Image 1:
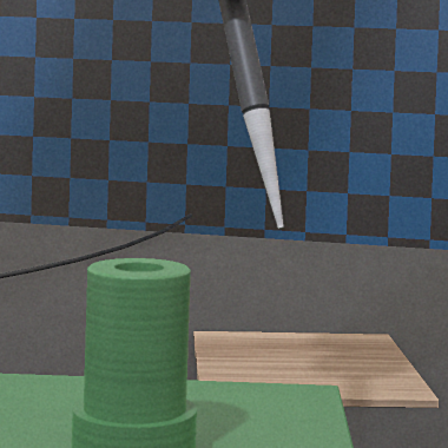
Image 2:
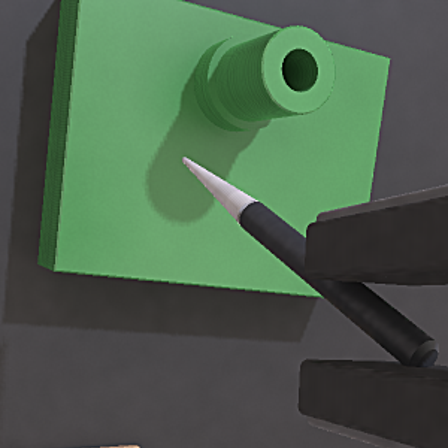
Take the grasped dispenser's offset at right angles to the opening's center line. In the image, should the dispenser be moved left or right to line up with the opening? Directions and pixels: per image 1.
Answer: Left

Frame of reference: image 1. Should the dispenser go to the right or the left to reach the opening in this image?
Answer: The left

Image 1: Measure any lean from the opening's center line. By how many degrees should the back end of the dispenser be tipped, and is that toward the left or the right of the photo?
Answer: 13°, toward the right.

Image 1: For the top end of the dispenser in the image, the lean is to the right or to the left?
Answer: left

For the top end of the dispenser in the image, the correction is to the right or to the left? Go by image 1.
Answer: right

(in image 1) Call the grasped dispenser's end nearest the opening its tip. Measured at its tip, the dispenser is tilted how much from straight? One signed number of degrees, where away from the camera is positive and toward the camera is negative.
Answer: -23°

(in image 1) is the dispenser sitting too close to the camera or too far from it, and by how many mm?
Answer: too far from the camera, 23.5 mm
